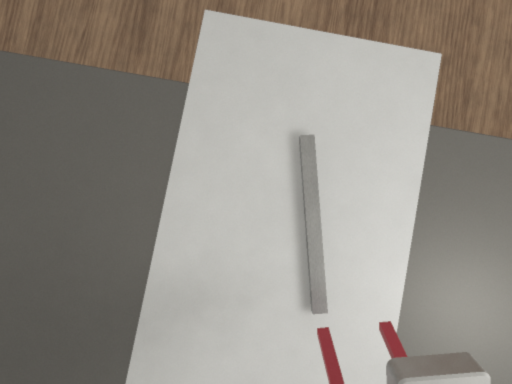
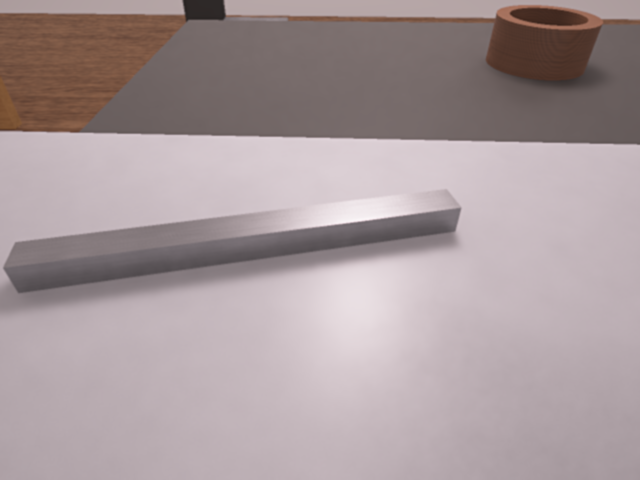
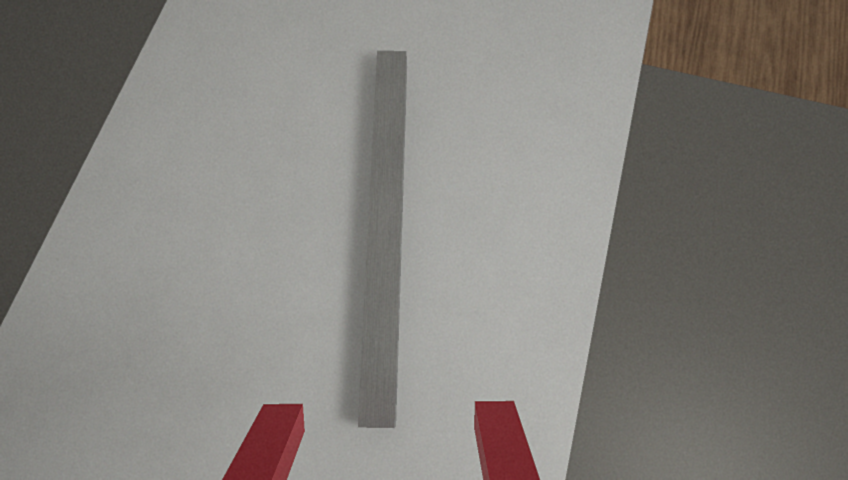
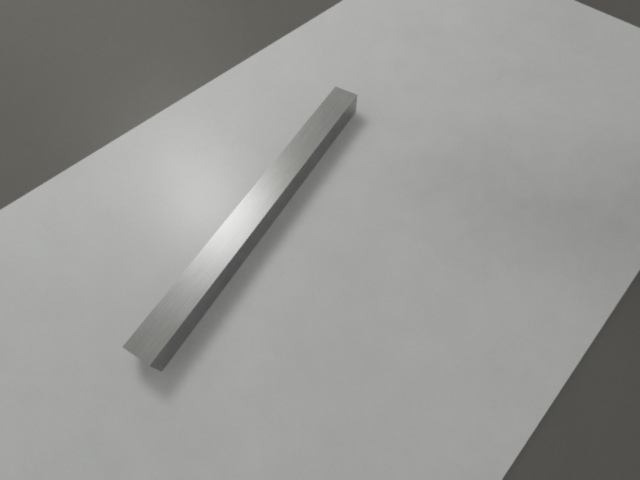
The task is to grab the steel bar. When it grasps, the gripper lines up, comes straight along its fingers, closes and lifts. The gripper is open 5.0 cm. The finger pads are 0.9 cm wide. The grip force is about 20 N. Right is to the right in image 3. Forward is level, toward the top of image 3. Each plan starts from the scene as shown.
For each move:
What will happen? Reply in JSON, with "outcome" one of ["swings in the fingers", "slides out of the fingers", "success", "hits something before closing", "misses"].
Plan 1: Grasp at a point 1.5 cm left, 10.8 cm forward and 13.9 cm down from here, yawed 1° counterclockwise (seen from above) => {"outcome": "success"}
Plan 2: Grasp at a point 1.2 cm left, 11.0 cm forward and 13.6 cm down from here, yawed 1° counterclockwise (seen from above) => {"outcome": "success"}
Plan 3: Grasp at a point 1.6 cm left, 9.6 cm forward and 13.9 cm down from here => {"outcome": "success"}
